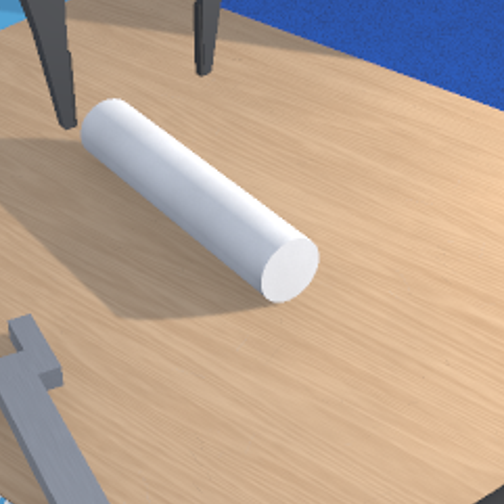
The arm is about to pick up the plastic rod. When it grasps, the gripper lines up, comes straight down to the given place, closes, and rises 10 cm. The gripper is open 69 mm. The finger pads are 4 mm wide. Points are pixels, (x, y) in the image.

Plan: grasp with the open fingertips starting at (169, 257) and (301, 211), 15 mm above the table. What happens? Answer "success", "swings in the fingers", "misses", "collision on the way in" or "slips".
success
